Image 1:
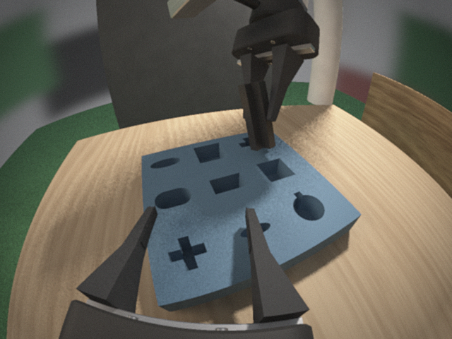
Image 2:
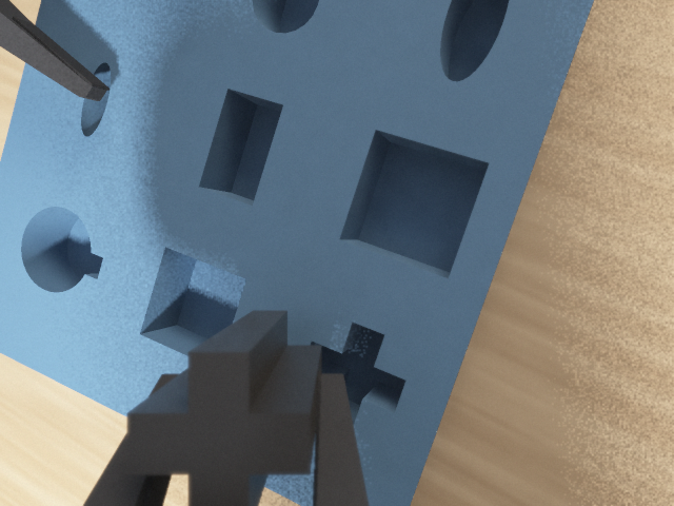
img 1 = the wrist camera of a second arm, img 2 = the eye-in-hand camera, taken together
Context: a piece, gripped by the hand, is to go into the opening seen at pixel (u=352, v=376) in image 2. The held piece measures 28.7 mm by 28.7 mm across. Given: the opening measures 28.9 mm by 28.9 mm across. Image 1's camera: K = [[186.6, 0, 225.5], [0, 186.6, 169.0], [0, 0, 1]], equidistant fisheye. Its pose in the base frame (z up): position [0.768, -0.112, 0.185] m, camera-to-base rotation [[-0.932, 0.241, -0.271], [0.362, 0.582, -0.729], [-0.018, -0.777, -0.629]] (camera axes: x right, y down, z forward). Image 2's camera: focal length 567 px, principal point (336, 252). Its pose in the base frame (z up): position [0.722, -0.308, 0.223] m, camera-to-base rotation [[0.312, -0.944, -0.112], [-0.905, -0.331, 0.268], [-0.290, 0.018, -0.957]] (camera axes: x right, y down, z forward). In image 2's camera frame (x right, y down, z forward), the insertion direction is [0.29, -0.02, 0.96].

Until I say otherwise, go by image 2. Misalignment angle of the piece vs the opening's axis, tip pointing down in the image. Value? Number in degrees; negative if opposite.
1
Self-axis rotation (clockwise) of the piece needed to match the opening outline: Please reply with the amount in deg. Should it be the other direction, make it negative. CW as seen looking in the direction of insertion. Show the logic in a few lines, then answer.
Across its tip, its midline runs from (218, 362) to (321, 362)
Matched to the opening, that would run from (221, 345) to (318, 379)
So it's rolled about 19° counterclockwise
Final answer: 19
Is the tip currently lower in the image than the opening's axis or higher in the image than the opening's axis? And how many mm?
Higher, 4.3 mm
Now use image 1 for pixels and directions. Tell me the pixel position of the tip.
(262, 145)
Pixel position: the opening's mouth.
(251, 143)
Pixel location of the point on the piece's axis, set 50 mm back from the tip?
(254, 100)
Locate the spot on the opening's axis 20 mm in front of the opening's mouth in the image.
(251, 128)
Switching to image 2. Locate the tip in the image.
(270, 362)
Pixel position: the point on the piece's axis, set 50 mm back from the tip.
(239, 411)
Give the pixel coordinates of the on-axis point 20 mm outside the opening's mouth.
(330, 394)
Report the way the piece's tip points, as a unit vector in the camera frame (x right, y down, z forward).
[0.00, 0.01, 1.00]
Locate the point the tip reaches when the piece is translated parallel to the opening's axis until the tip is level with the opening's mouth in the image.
(281, 356)
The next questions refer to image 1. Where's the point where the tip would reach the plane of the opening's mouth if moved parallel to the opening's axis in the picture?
(262, 151)
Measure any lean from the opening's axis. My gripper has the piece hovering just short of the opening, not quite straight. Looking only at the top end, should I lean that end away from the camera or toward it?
Toward the camera.
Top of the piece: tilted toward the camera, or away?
Away
